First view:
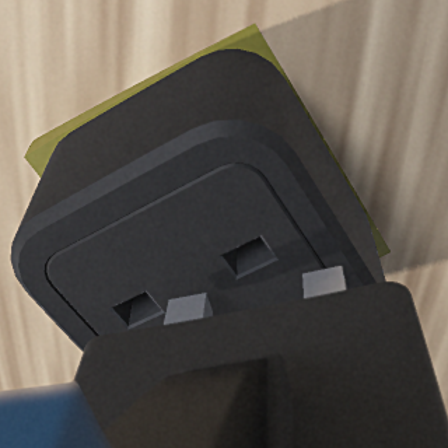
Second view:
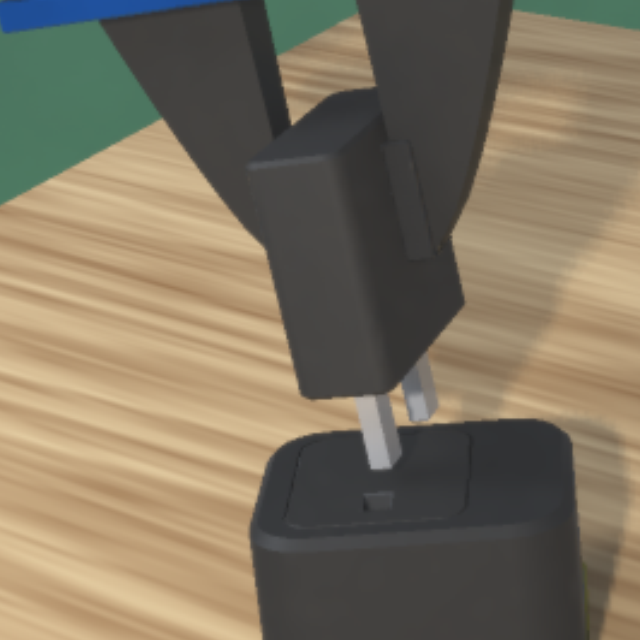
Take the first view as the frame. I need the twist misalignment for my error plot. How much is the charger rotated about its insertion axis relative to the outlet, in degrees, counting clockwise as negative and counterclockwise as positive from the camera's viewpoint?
-16.1°
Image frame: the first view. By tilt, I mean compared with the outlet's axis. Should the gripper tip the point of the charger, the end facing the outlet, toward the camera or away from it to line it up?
Toward the camera
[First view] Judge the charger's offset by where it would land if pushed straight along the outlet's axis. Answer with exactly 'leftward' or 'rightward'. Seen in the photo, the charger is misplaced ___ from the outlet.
rightward
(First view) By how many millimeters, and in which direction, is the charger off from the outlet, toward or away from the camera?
1.3 mm toward the camera
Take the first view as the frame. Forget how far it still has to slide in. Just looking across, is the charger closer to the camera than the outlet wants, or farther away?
closer
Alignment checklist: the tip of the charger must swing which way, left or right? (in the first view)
left
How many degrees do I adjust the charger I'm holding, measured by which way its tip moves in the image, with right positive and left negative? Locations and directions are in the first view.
-3.0°
